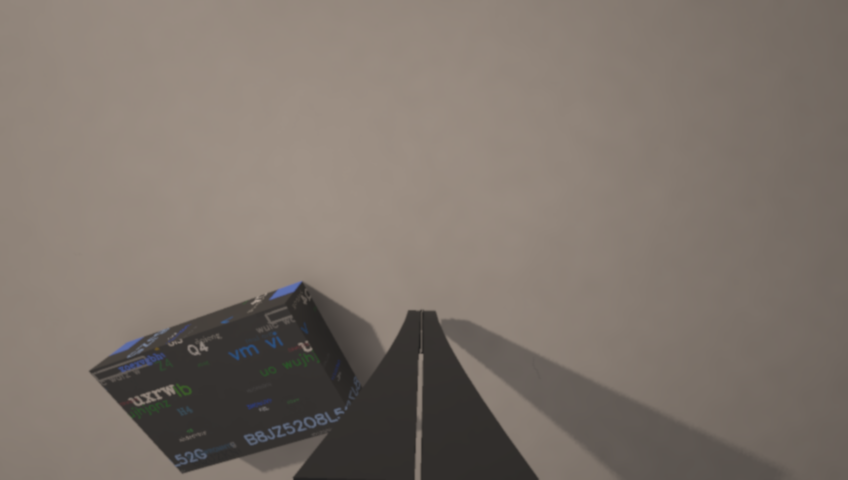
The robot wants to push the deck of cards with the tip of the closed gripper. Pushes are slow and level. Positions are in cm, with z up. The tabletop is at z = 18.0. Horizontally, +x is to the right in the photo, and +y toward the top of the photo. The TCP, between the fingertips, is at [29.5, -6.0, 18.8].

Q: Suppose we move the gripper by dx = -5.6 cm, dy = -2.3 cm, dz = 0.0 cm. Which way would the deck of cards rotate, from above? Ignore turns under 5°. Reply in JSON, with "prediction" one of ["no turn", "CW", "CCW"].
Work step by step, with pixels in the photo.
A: The push goes from [421, 315] to [288, 363].
In the photo, it goes mostly left.
The center of mass is at [238, 382].
The push's line passes through the center of mass.
Pushing left, through the center of mass, slides it with almost no turn.
Answer: {"prediction": "no turn"}
